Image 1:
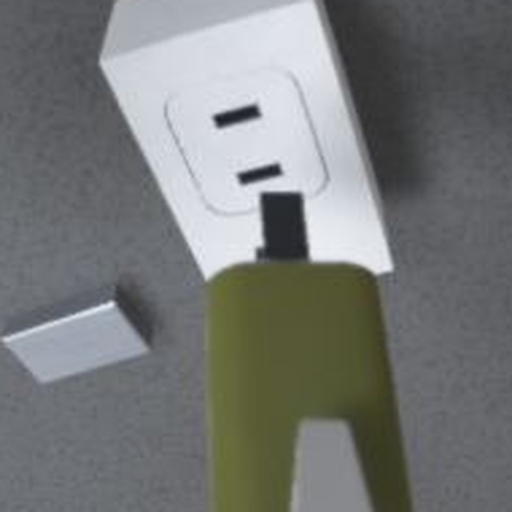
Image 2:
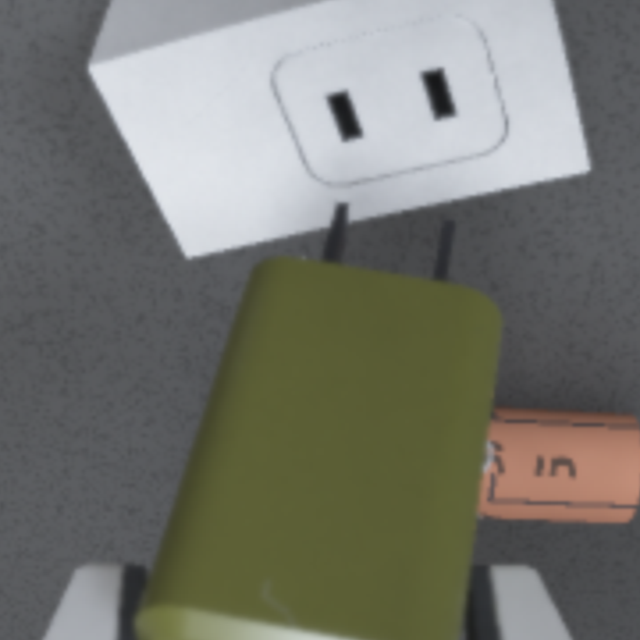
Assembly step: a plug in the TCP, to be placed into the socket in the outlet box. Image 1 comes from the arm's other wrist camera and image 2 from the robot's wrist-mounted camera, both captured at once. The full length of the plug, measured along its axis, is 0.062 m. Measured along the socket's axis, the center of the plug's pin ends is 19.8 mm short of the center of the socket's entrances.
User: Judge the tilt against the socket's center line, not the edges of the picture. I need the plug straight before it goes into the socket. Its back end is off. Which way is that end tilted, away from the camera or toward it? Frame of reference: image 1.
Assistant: Away from the camera.

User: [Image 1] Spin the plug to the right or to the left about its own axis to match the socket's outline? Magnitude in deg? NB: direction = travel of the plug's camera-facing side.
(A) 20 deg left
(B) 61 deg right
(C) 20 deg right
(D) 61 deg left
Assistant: A

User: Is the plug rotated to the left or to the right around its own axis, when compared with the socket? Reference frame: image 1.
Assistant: right

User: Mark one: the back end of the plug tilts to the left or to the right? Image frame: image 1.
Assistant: right

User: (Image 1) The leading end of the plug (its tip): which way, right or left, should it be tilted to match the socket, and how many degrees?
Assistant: Right, 3°

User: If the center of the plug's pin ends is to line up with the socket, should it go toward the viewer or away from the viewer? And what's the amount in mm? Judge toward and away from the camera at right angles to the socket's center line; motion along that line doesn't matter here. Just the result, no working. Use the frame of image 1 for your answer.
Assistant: 0.1 mm away

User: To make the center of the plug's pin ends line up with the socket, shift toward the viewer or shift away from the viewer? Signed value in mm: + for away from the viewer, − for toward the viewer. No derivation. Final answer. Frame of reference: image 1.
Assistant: 0.1

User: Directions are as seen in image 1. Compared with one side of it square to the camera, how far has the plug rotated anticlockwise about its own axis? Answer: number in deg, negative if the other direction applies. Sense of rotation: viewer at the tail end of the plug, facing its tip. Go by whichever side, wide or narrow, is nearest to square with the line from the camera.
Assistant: -8

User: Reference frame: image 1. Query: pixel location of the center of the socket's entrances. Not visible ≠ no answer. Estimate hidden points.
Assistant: (248, 146)

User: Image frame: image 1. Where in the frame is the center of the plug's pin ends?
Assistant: (277, 220)

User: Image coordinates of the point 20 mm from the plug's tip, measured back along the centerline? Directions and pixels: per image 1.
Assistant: (287, 330)

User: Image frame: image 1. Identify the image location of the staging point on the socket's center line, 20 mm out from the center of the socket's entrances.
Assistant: (249, 223)

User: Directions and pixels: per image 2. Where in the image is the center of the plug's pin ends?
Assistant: (394, 228)

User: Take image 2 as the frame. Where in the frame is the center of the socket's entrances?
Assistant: (391, 105)

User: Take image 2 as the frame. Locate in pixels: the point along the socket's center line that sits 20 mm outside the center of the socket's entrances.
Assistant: (393, 201)

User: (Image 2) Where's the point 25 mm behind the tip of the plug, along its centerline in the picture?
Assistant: (359, 388)

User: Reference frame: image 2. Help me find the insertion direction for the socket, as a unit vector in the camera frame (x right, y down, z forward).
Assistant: [0.07, -0.72, 0.69]

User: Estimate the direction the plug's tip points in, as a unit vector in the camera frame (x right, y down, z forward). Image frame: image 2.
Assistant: [0.22, -0.74, 0.64]

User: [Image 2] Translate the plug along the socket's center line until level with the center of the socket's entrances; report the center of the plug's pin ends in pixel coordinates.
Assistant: (392, 131)

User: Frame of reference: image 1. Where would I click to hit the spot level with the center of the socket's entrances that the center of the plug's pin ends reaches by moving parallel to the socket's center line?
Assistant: (274, 144)
